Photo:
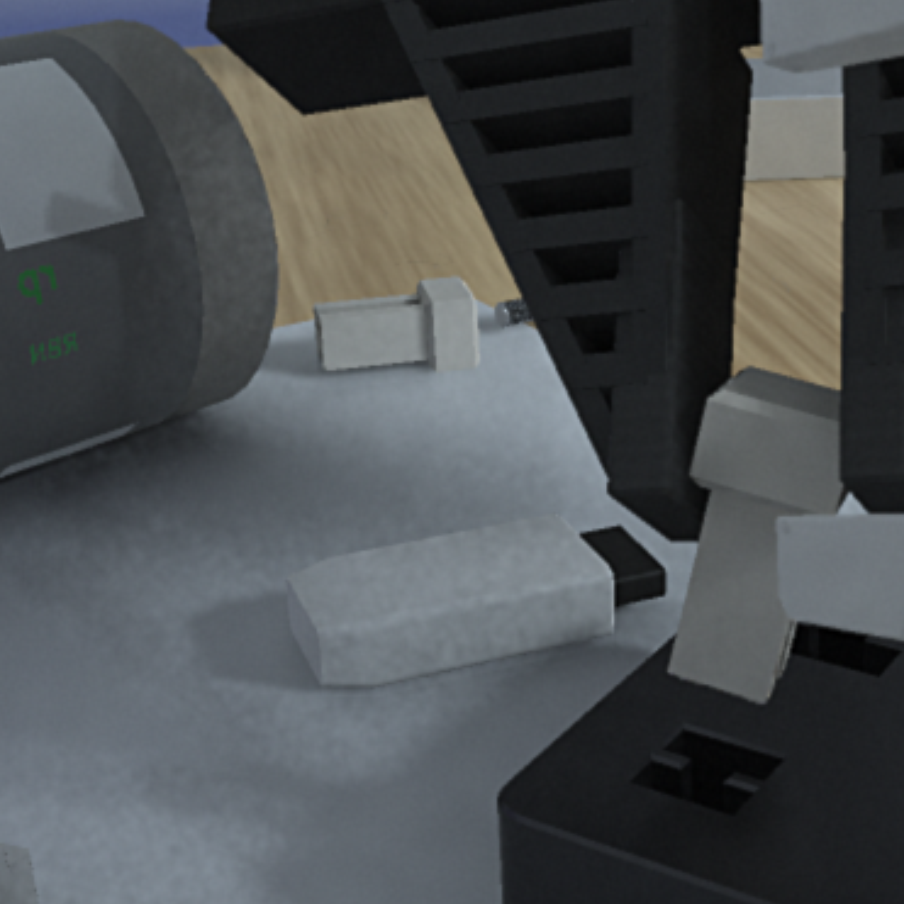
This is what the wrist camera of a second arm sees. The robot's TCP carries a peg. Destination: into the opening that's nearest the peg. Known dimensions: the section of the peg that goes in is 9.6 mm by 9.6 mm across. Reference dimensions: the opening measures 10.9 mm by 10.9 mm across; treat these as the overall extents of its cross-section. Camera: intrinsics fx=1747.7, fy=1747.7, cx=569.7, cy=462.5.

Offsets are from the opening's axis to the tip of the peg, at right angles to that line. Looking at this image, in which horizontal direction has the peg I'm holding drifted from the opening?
To the right.

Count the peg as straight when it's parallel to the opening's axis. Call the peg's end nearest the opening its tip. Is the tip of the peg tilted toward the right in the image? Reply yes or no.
no

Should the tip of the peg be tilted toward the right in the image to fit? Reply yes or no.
yes

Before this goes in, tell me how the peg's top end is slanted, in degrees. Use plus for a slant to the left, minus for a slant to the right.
-12.5°

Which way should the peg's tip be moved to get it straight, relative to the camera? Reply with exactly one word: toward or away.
away

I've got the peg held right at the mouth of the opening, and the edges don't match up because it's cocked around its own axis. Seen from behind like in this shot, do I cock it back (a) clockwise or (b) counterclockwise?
a

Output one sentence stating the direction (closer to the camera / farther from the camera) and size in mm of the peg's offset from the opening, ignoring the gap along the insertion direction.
The peg is 4.5 mm farther from the camera.

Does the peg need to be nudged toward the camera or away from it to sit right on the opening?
Toward it
